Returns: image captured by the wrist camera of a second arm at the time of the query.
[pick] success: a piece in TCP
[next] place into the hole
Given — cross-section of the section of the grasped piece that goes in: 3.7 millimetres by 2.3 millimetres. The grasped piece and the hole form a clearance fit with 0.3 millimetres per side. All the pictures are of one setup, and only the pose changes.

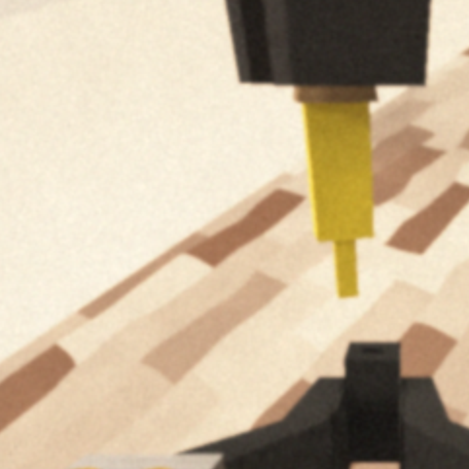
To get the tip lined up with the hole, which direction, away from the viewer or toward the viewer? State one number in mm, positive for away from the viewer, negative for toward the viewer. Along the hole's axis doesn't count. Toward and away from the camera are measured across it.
+3.0
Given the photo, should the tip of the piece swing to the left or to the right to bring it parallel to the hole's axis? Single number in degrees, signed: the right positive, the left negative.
-0.5
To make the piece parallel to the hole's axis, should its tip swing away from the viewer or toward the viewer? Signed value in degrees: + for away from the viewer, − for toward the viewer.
-8.0
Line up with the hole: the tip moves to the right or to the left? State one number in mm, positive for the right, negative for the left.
+4.4
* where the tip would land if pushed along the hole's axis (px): (350, 357)

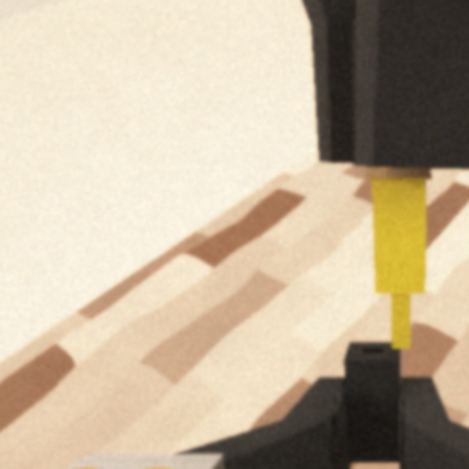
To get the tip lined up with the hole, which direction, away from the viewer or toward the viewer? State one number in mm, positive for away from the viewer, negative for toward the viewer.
+0.4
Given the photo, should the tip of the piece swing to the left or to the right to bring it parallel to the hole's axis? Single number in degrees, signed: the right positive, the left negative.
+0.1
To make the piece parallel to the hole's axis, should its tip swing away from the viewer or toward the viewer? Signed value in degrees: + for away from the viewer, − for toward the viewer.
+5.2
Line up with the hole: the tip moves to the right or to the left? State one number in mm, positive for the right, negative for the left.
-5.6
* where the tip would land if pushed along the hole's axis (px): (401, 350)

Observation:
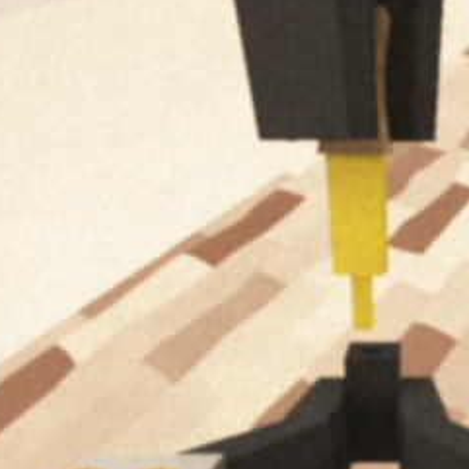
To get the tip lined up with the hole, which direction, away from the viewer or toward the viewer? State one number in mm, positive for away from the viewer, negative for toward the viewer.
-0.3
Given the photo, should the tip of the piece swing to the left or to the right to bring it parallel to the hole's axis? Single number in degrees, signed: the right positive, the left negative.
0.0
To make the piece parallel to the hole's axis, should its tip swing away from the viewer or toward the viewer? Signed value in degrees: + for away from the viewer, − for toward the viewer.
0.0
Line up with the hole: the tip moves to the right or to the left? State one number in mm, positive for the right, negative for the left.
+1.8
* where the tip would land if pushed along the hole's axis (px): (364, 349)

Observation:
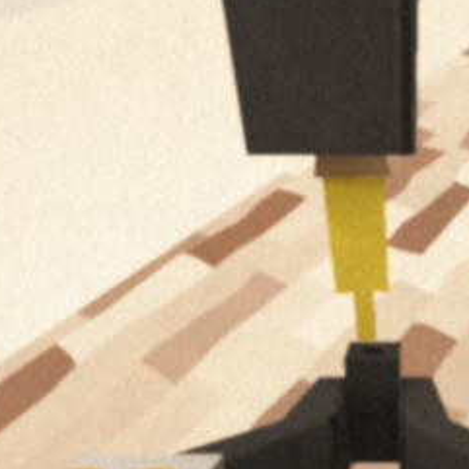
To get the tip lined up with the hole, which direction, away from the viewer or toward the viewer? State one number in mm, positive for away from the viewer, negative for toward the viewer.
+0.9
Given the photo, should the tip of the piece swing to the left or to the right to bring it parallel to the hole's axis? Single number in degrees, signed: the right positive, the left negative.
-1.9
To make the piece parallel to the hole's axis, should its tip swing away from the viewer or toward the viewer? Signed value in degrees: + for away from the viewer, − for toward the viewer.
-12.0
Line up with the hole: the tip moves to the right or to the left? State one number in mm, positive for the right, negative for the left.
+1.2
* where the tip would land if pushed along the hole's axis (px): (367, 352)

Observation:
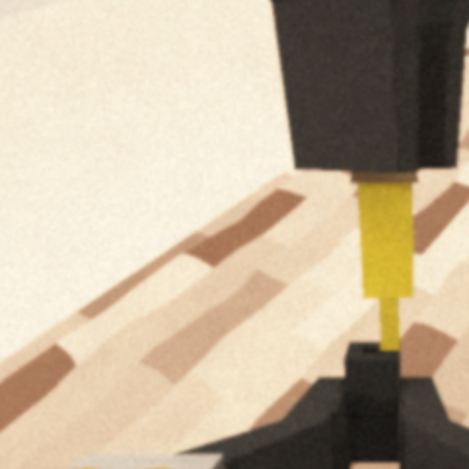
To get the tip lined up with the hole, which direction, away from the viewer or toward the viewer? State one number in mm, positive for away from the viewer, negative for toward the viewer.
-0.1
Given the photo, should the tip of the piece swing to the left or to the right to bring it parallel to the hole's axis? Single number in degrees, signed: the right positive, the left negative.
-0.5
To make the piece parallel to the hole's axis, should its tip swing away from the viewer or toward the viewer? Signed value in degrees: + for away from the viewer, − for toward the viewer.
+1.0
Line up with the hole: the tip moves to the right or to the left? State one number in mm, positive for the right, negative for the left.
-3.4
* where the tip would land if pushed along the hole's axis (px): (390, 349)

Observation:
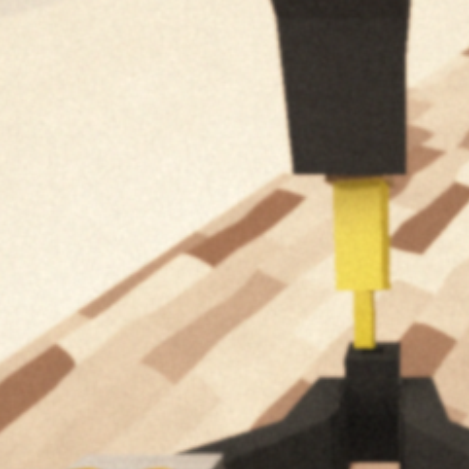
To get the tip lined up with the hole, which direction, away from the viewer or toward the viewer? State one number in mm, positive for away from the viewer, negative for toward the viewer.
-0.3
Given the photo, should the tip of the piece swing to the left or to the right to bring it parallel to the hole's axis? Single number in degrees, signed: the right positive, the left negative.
+0.6
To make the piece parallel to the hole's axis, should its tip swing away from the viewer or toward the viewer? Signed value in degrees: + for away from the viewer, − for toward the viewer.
+16.0
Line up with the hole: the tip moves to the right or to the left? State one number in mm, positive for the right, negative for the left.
+1.6
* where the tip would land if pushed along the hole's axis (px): (365, 349)

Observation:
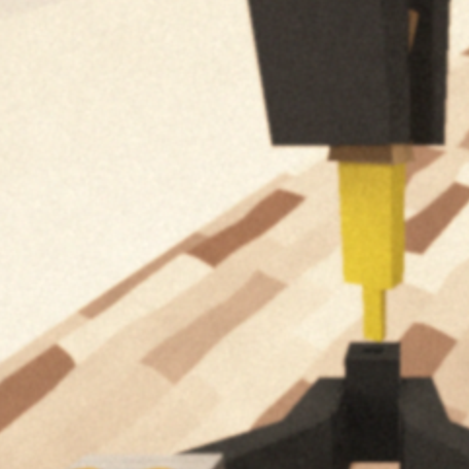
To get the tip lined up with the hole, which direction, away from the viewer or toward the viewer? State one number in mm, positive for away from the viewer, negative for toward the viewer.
+3.1
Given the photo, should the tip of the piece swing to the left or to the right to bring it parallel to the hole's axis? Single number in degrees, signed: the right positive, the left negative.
+0.7
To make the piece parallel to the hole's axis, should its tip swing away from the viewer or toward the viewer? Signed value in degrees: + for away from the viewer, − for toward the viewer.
-4.1
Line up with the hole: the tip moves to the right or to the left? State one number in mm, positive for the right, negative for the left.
-0.4
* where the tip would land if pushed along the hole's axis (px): (375, 356)

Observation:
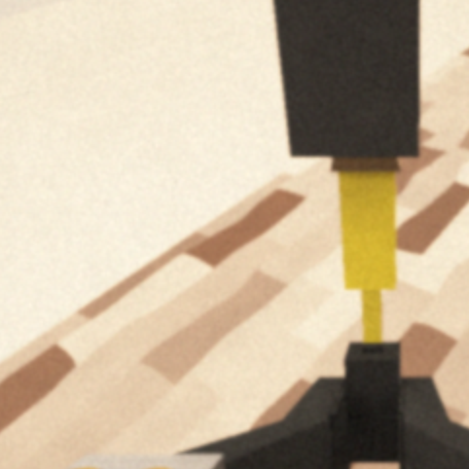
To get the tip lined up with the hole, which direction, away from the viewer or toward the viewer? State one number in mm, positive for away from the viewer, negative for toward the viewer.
0.0
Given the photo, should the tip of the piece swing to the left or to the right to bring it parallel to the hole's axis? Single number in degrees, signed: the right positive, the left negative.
0.0
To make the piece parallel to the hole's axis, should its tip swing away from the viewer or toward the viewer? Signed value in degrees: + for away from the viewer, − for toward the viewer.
0.0
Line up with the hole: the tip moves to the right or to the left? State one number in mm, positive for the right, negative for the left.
0.0
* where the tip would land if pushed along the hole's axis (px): (373, 350)
